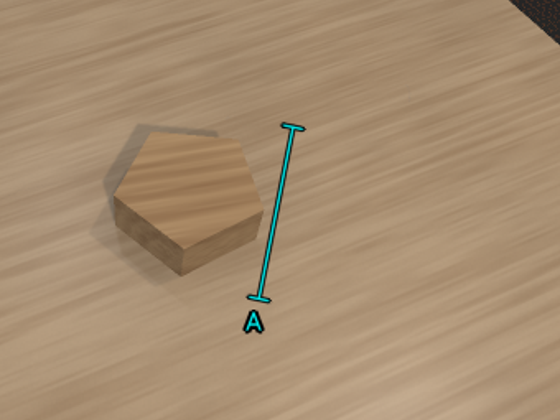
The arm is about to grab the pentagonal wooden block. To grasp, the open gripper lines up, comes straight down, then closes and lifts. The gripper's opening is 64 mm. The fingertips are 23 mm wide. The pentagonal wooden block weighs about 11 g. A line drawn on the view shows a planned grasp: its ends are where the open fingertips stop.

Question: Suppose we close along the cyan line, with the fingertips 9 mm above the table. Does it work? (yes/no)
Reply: no
